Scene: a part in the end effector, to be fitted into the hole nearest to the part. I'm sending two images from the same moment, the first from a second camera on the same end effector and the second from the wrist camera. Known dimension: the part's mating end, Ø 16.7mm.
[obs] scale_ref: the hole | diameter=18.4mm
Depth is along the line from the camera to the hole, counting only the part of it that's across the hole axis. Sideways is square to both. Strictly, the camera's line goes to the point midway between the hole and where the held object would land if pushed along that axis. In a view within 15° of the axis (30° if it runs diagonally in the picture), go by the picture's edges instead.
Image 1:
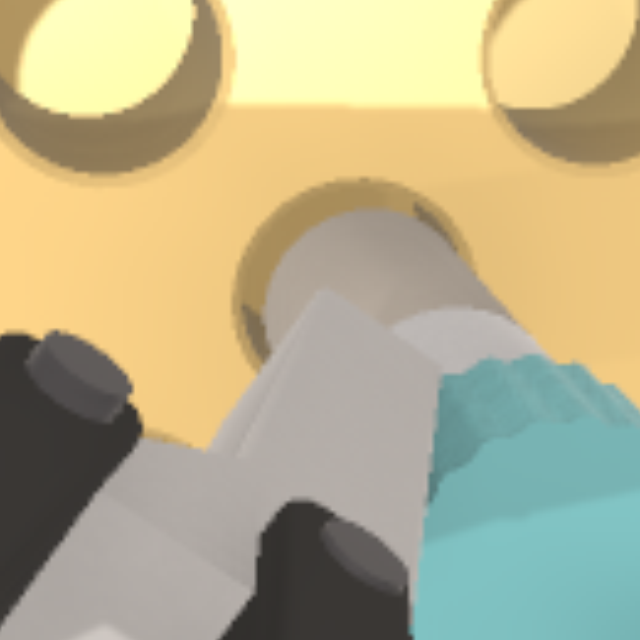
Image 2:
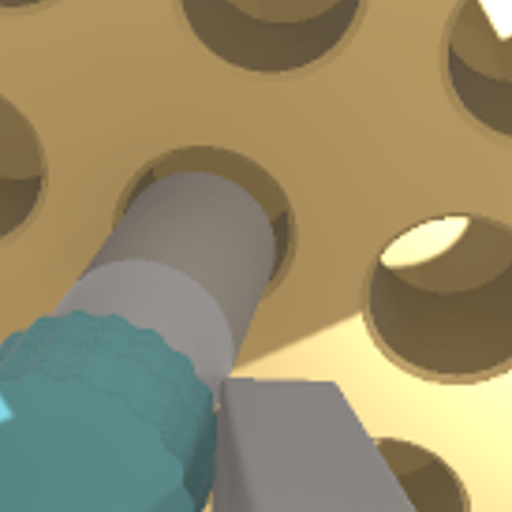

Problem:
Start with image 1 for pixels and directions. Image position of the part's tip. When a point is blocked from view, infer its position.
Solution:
(364, 305)

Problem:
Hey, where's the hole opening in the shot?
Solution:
(356, 300)

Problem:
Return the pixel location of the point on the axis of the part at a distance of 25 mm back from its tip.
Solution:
(443, 414)

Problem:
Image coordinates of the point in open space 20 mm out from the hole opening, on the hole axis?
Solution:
(400, 374)

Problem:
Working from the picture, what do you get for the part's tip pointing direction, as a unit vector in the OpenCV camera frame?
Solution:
[-0.27, -0.38, 0.89]

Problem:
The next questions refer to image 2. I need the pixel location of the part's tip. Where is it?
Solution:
(199, 242)

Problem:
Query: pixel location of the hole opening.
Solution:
(203, 234)

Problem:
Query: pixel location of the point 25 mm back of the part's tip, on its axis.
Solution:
(145, 340)

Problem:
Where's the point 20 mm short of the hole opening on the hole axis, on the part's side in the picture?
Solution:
(179, 309)

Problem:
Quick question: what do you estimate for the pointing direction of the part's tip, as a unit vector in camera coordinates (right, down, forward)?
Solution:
[0.27, -0.38, 0.89]

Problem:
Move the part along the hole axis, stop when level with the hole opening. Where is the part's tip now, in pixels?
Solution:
(201, 236)

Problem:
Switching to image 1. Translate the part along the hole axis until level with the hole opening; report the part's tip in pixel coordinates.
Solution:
(360, 299)

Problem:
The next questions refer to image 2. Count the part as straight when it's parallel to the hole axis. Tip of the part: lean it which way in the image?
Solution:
Left

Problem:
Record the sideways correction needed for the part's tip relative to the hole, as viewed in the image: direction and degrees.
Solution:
Left, 4°

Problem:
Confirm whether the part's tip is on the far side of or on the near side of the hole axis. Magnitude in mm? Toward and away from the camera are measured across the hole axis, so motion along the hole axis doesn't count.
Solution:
Far side, 0.3 mm
